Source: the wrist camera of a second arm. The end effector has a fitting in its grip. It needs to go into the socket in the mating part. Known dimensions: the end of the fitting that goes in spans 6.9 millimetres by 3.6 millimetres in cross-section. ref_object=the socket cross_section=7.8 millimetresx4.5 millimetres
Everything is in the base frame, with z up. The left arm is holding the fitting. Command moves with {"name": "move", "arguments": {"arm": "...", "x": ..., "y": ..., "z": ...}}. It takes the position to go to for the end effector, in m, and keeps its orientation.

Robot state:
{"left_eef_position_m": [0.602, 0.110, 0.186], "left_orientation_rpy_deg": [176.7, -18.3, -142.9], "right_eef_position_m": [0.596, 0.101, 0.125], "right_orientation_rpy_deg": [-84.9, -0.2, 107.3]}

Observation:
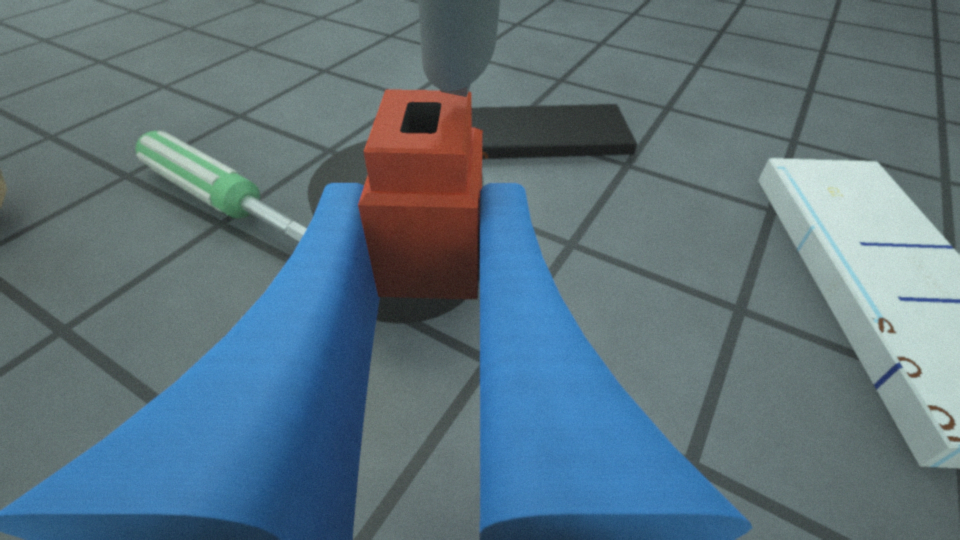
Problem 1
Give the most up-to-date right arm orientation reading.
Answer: [-84.9, -0.2, 107.3]
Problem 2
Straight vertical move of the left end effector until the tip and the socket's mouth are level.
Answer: {"name": "move", "arguments": {"arm": "left", "x": 0.602, "y": 0.110, "z": 0.183}}
